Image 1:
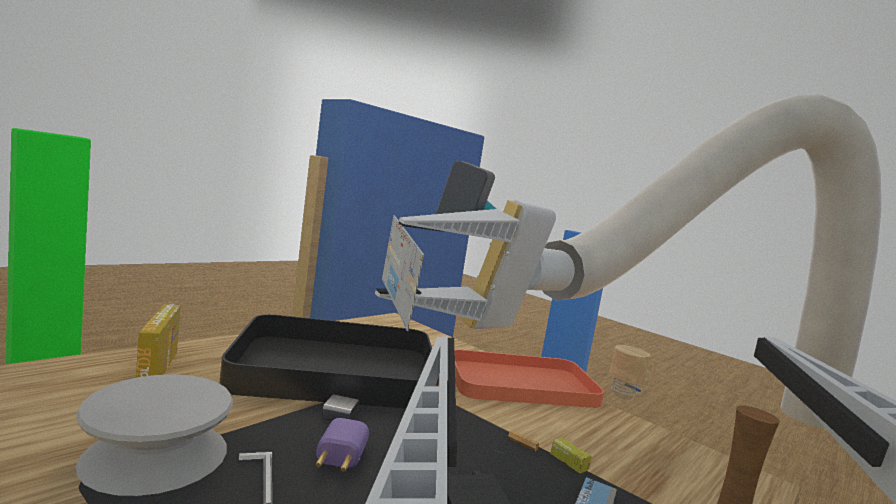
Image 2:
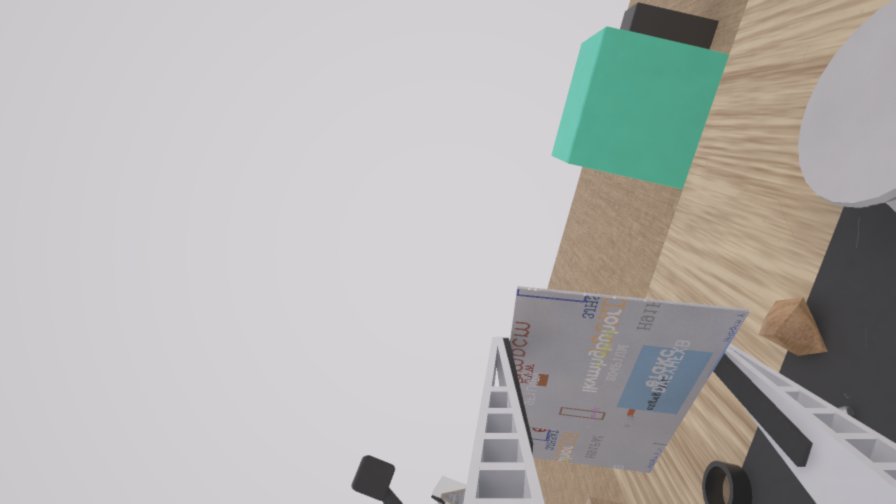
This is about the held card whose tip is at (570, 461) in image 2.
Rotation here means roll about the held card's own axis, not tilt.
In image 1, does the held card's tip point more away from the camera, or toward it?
toward
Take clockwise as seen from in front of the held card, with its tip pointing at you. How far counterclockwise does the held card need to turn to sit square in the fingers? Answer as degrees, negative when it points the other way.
-8
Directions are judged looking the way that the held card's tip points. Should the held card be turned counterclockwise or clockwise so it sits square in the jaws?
counterclockwise
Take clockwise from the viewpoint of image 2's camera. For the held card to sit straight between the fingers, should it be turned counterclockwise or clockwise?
counterclockwise
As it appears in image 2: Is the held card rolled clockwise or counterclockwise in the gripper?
clockwise
